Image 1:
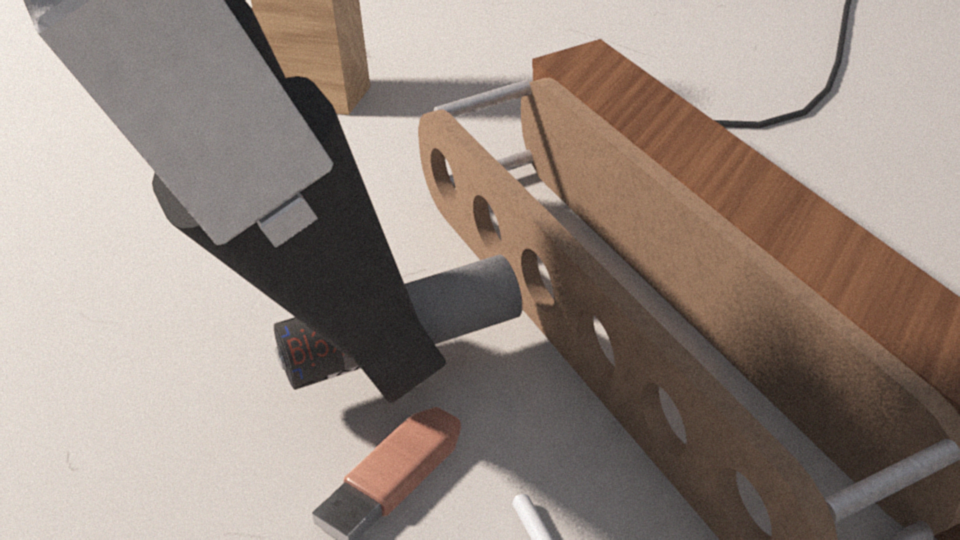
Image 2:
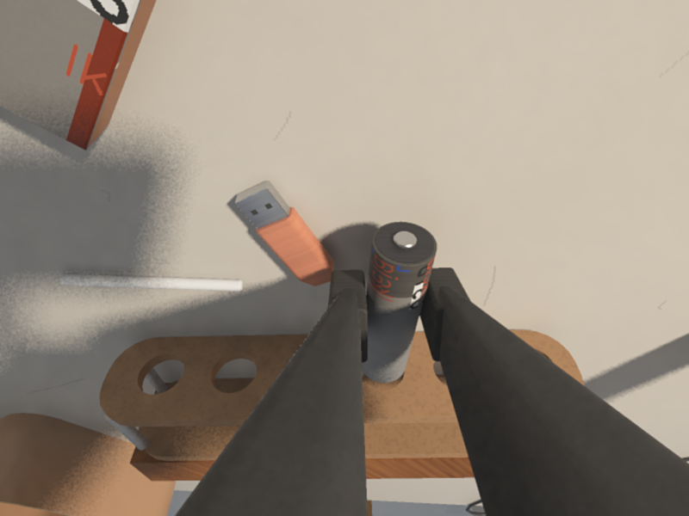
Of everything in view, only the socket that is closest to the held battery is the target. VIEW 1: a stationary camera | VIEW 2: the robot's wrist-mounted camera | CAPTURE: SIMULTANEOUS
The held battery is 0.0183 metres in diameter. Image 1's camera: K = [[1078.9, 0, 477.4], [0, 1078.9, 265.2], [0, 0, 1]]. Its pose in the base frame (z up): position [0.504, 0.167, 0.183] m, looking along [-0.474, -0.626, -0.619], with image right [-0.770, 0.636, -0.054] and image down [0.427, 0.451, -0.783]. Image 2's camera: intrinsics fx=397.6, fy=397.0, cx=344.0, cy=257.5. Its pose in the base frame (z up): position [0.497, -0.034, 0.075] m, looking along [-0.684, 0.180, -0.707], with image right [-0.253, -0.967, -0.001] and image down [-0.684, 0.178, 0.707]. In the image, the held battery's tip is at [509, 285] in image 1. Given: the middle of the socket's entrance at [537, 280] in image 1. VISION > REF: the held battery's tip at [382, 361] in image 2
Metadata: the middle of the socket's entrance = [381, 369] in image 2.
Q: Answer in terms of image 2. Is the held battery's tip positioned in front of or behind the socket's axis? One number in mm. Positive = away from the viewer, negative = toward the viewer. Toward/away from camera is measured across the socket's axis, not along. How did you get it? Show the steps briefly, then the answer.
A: Image 2: tip at [382, 361], socket at [381, 369]
Image 1: tip at [509, 285], socket at [537, 280]
Let g be the gap along the axis, d the offset away from image 2's camera, and s the offset to the right in image 2
s ≈ 0.3 mm
In image 2 it looks 2.9 mm out along the axis: 0.49 g + 0.87 d = 2.9
In image 1 it looks 7.7 mm out along the axis: 0.93 g + 0.28 d + 0.24 s = 7.7
Solving: g = 8.7 mm, d = -1.5 mm
So: -1.5
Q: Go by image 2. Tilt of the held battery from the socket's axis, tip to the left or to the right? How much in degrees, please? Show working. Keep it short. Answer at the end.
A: Tip at [382, 361]
50 mm back along its center line: [398, 277]
If it were straight, that would be at [387, 277]
The difference has a component of 10.3 px to the right
At about 3.28 px/mm, that's 10.3 / 3.28 = 3.1 mm
Its rear end leans asin(3.1 / 50) = 4° that way, so its tip points to the left
So: 4° left
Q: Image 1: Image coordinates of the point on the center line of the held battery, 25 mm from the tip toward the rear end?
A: [425, 312]
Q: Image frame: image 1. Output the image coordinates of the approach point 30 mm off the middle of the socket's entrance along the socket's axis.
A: [440, 315]
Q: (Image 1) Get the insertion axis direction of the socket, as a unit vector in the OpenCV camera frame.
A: [0.89, -0.32, 0.33]
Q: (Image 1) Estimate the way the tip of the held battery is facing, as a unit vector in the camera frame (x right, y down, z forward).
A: [0.92, -0.28, 0.28]
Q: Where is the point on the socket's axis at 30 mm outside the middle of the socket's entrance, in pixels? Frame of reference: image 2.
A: [383, 327]
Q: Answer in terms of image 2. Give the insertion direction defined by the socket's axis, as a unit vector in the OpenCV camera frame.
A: [0.04, 0.71, 0.71]
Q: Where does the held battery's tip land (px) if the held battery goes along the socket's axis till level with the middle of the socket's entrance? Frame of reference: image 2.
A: [381, 372]
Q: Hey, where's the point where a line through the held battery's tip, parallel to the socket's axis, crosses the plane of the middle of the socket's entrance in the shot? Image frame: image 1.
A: [536, 275]
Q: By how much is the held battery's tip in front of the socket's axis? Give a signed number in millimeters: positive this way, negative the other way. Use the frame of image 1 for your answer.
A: 1.0
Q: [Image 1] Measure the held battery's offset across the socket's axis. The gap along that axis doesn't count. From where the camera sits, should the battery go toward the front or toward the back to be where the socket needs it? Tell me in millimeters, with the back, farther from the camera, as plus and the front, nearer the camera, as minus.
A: +1.0 mm
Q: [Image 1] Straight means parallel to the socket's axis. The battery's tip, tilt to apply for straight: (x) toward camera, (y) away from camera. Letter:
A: y
